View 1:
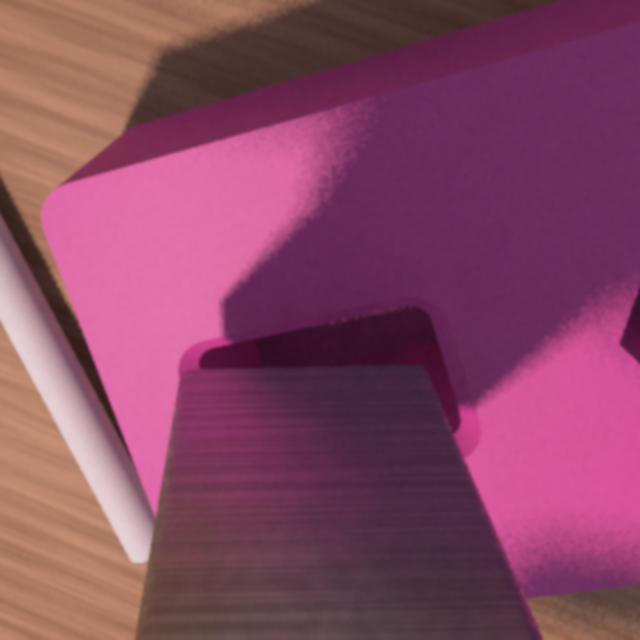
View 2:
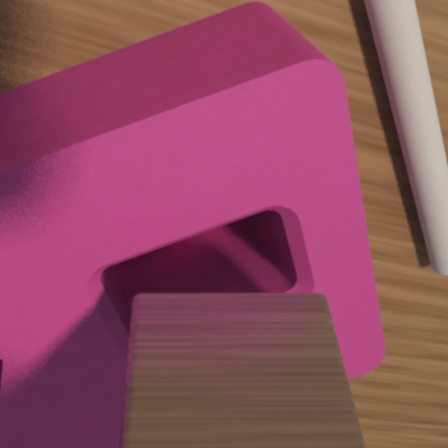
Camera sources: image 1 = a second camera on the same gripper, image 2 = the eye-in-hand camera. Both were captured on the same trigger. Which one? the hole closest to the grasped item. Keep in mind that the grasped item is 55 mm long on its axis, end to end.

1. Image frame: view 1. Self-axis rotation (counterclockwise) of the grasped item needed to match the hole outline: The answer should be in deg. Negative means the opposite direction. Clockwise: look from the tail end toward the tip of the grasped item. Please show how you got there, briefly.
Across its tip, its midline runs from (190,430) to (416,425)
Matched to the hole, that would run from (196,460) to (412,395)
So it's rolled about 17° clockwise
Final answer: 17
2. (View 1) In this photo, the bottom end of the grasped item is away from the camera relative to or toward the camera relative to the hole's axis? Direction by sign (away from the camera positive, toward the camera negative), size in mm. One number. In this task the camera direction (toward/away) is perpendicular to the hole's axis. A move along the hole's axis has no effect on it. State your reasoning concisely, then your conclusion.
View 1: tip at (303,428), hole at (325,401)
View 2: tip at (227,325), hole at (205,288)
Let g be the gap along the axis, d the offset away from view 1's camera, and s the offset to the right in view 1
s ≈ -1.9 mm
In view 1 it looks 3.1 mm out along the axis: 0.54 g + 0.84 d + 0.01 s = 3.1
In view 2 it looks 5.9 mm out along the axis: 0.68 g - 0.67 d - 0.3 s = 5.9
Solving: g = 7.0 mm, d = -0.8 mm
Final answer: -0.8
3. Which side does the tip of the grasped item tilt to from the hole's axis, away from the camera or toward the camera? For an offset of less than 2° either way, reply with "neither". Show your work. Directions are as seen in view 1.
Tip at (303,428)
20 mm back along its center line: (318,555)
If it were straight, that would be at (275,567)
The difference has a component of 19.6 px toward the camera
At about 9.97 px/mm, that's 19.6 / 9.97 = 2.0 mm
Its tail end leans asin(2.0 / 20) = 6° that way, so its tip points away from the camera
Final answer: away
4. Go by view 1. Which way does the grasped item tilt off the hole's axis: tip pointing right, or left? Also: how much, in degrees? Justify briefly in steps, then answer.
Tip at (303,428)
20 mm back along its center line: (318,555)
If it were straight, that would be at (275,567)
The difference has a component of 39.9 px right
At about 12.16 px/mm, that's 39.9 / 12.16 = 3.3 mm
Its tail end leans asin(3.3 / 20) = 9° that way, so its tip points left
Final answer: left, 9°
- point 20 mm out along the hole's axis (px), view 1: (305,523)
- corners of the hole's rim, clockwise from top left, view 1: (189,360), (426,309), (467,444), (234,485)
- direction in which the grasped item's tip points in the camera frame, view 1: [0.01, -0.18, 0.98]
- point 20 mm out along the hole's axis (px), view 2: (239,396)
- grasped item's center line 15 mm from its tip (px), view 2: (234,420)
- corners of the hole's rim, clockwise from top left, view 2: (95,280), (283,213), (304,295), (135,355)
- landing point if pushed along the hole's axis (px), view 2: (216,292)
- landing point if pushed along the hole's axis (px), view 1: (310,392)
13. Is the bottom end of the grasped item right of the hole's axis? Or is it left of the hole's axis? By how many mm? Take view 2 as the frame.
right, 1.4 mm
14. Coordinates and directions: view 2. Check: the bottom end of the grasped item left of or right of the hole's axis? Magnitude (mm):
right, 1.4 mm
